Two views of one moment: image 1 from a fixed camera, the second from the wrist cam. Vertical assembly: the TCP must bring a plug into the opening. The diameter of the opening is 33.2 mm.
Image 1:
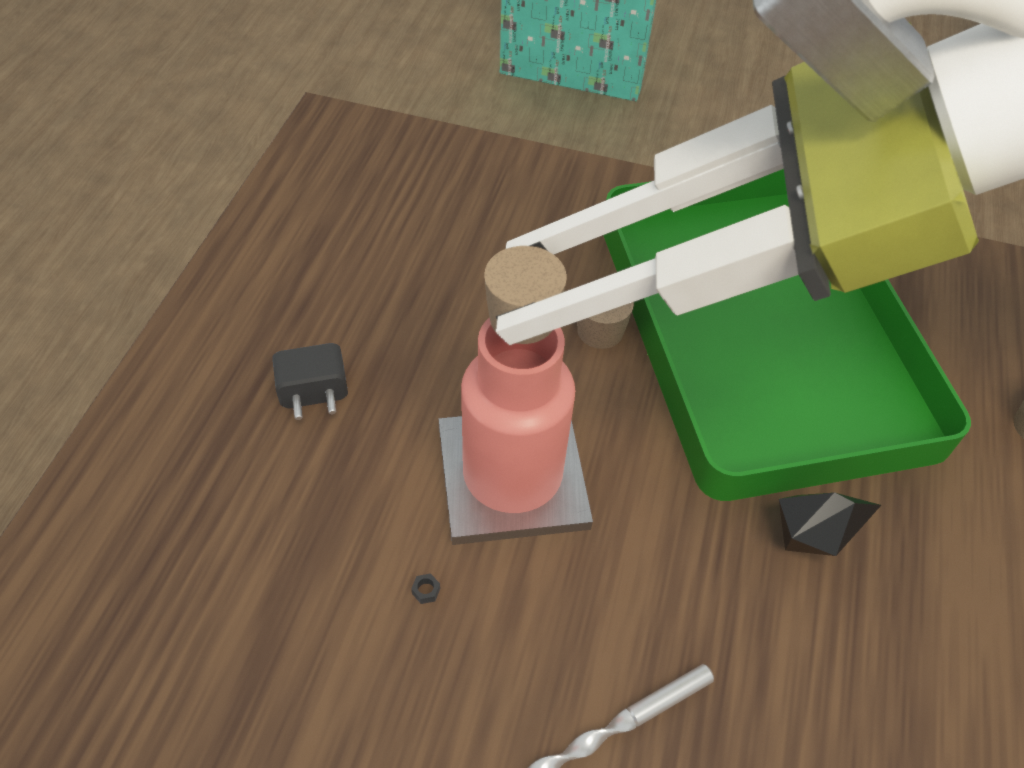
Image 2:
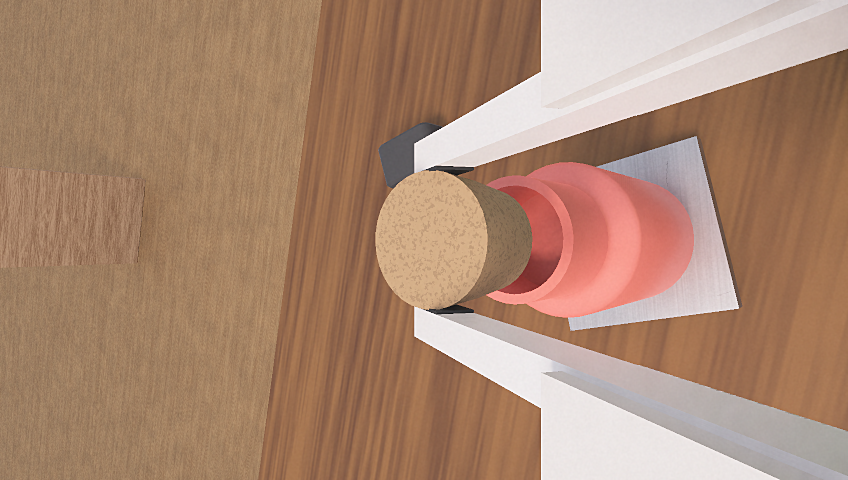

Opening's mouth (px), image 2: [512, 239]
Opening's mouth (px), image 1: [521, 340]
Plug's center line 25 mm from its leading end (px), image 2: [433, 239]
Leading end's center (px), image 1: [522, 318]
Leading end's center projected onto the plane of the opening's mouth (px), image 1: [521, 340]
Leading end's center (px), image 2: [485, 239]
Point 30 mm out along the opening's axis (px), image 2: [457, 239]
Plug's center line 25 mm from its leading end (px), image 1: [525, 279]
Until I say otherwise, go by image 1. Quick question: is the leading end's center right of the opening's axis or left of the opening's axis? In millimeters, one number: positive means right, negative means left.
0.0
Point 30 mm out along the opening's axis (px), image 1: [524, 296]
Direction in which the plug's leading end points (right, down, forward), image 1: [-0.03, 0.59, 0.81]
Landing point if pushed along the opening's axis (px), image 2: [512, 239]
